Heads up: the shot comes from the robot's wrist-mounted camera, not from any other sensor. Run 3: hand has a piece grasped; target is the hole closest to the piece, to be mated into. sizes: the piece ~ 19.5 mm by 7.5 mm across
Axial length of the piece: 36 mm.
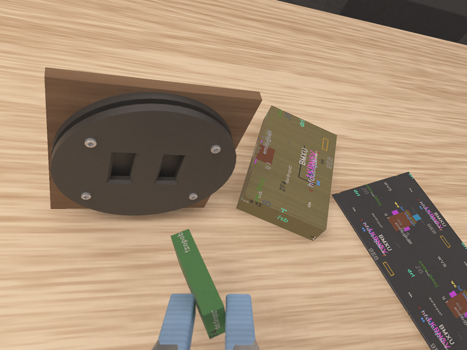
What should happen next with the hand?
Swing the piece's rear end 12° to the left and 14° further from the camera, pivoting on its tip. Twist it 20° clockwise, as seen from its rear end. Move the piece 0.8 mm to the left and 1.9 mm nearer to the camera. Then guide it straight in.
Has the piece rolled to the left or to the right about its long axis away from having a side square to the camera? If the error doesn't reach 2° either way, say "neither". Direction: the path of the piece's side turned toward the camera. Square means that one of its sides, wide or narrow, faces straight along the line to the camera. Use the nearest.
Right
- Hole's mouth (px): [171, 170]
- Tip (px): [183, 246]
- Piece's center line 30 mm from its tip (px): [210, 309]
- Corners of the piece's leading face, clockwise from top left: [170, 235], [188, 228], [195, 255], [178, 262]
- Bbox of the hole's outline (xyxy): [157, 156, 185, 183]
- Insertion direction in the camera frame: [-0.20, -0.83, 0.53]
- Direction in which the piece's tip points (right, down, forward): [-0.41, -0.63, 0.66]
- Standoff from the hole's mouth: 36.1 mm
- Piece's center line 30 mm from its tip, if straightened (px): [194, 322]
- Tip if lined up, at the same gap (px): [181, 244]
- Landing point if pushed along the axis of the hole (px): [173, 172]
